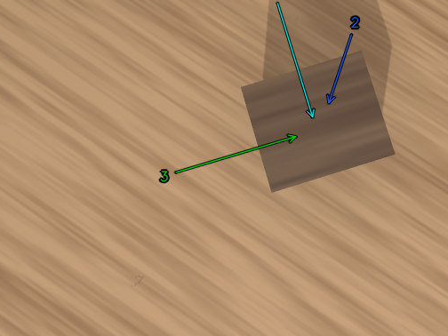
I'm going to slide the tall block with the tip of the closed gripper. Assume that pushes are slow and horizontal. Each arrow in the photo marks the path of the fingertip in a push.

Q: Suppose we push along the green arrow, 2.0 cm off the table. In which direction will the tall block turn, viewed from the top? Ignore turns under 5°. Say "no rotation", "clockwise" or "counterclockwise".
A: no rotation
